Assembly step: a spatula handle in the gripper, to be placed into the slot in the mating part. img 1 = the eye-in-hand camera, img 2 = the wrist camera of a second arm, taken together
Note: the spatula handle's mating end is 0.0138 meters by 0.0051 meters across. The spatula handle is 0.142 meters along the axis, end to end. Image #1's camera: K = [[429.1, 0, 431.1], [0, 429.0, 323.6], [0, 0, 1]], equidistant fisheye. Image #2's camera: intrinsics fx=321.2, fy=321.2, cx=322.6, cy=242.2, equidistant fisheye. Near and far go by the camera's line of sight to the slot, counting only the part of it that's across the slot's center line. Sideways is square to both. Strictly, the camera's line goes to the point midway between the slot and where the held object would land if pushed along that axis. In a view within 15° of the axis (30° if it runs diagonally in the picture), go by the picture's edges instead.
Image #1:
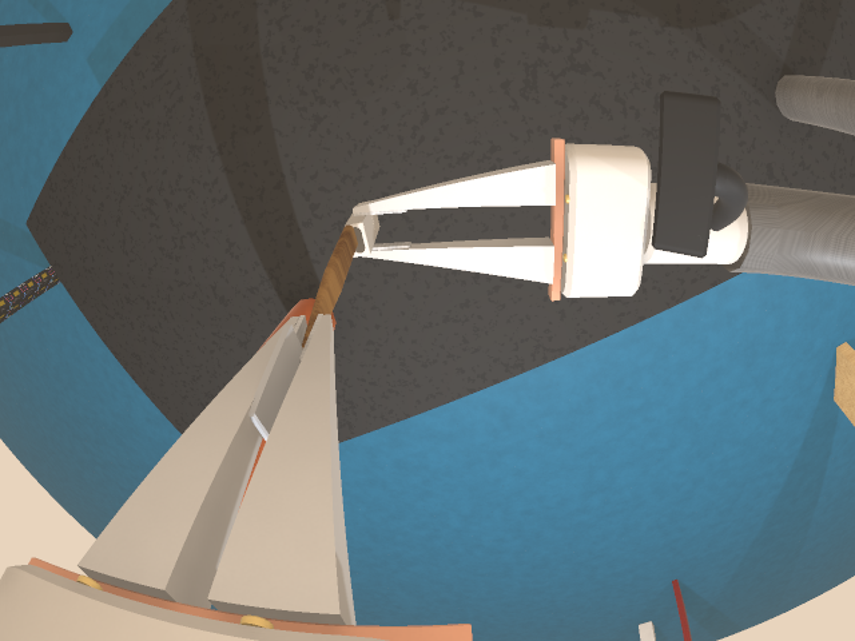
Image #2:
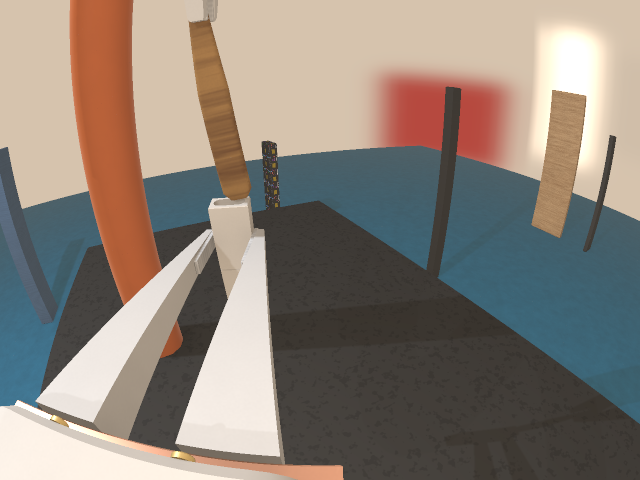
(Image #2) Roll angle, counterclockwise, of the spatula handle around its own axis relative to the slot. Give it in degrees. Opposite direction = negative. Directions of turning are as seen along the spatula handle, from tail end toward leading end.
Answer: 1
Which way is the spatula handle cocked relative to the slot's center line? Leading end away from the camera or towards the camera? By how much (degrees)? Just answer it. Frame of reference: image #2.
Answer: towards, 5 degrees
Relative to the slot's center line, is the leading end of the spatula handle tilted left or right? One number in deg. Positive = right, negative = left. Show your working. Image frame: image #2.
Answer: Leading end at (239, 198)
50 mm back along its center line: (213, 93)
If it were straight, that would be at (228, 91)
The difference has a component of 15.1 px left
At about 2.37 px/mm, that's 15.1 / 2.37 = 6.4 mm
Its tail end leans asin(6.4 / 50) = 7° that way, so its leading end points right
Answer: 7
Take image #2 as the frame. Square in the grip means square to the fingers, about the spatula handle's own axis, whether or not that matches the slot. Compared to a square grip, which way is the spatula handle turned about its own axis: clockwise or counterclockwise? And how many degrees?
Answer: counterclockwise, 9 degrees
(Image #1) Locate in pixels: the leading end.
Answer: (352, 233)
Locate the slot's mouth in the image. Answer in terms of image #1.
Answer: (357, 240)
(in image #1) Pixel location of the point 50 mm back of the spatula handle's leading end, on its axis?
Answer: (333, 280)
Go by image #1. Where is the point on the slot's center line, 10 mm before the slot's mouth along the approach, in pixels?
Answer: (355, 245)
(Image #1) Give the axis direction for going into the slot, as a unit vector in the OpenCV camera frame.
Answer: [-0.03, -0.47, 0.88]
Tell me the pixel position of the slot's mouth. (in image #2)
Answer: (229, 201)
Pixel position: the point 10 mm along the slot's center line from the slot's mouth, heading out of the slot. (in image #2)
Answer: (226, 182)
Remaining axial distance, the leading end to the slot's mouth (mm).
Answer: 0.8 mm
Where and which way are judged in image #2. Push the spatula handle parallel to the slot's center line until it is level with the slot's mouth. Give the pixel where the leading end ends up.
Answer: (239, 199)
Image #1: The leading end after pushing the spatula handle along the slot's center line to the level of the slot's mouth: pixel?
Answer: (352, 232)
